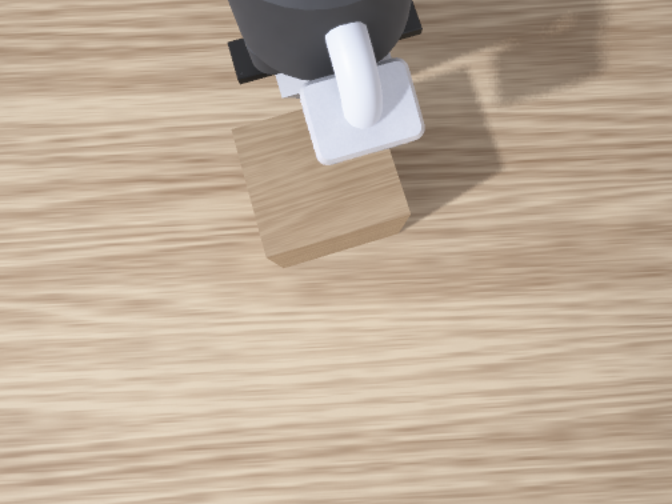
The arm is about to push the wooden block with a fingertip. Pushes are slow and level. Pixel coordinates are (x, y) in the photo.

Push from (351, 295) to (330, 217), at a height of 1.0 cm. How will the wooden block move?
It slides along with almost no turn.
